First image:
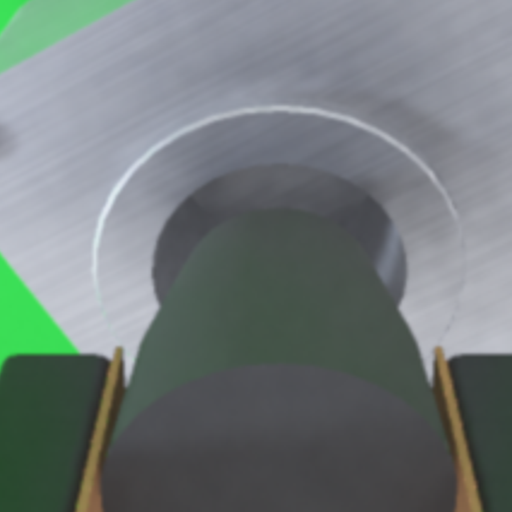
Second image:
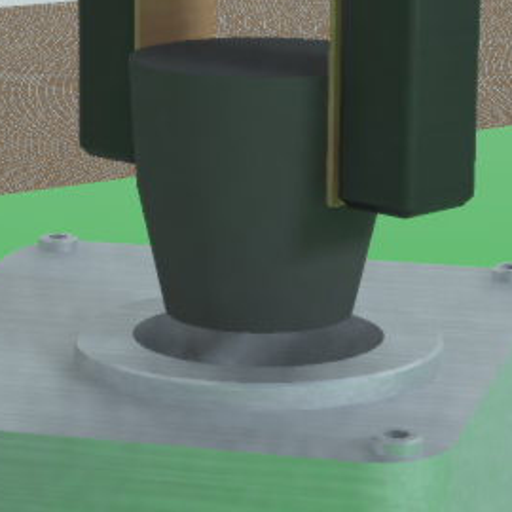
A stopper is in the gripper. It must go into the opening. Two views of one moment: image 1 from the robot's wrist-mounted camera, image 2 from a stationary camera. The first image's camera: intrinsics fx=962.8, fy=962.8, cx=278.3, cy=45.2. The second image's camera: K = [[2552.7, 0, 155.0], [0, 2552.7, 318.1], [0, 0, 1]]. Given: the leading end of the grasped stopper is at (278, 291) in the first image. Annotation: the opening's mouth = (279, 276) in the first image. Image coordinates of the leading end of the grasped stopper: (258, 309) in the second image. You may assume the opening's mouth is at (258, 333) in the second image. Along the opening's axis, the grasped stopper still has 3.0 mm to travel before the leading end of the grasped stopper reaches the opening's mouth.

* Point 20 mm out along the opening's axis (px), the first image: (279, 397)
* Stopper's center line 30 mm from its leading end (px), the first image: (278, 505)
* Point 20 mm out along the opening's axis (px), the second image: (260, 168)
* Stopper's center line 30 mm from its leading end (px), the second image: (261, 58)
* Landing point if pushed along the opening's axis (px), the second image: (258, 333)
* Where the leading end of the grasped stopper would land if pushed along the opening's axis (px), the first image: (278, 276)

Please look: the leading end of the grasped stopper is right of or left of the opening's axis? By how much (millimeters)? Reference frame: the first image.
0 mm

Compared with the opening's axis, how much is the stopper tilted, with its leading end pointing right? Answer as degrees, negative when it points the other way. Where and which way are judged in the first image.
0
